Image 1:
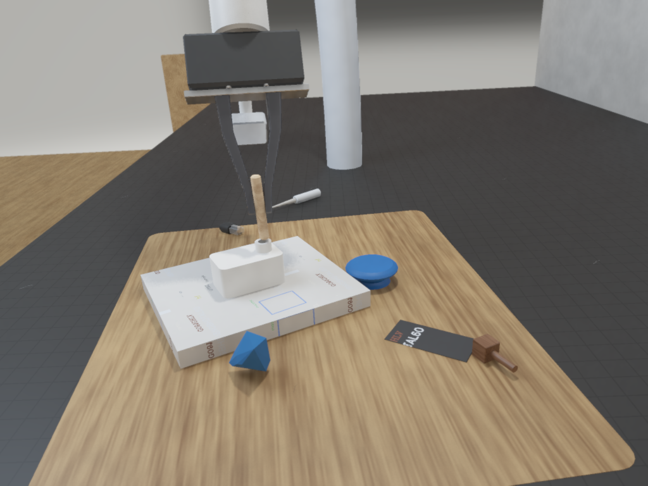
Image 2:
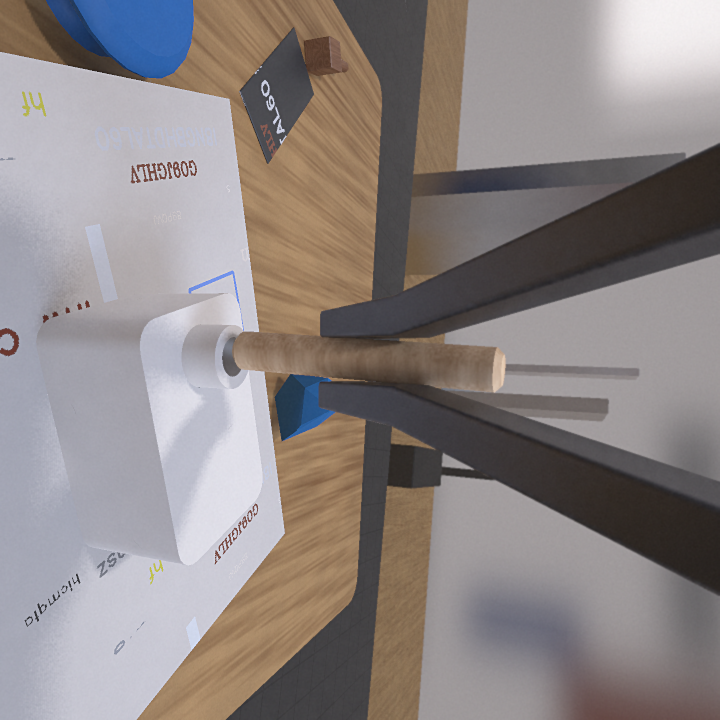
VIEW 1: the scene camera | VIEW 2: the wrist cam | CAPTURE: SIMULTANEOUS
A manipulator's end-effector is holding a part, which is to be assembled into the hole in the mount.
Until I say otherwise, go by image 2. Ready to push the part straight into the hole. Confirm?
No. Tilt the part's rear end 2.2° up in the image, pivoting on its tip. Shift the part 2 mm down in the image and 1 mm away from the camera. Then push it straight in.
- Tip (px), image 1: (264, 238)
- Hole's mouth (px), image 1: (263, 241)
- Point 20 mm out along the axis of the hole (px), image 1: (260, 221)
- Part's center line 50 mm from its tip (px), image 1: (257, 188)
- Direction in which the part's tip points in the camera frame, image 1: [0.09, 0.92, 0.39]
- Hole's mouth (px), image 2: (233, 356)
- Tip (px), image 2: (239, 350)
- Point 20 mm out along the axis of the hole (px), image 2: (308, 359)
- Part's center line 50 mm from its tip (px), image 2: (444, 365)
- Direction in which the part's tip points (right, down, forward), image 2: [-0.93, -0.07, 0.36]
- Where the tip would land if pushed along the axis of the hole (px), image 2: (232, 349)
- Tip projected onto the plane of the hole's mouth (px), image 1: (264, 240)
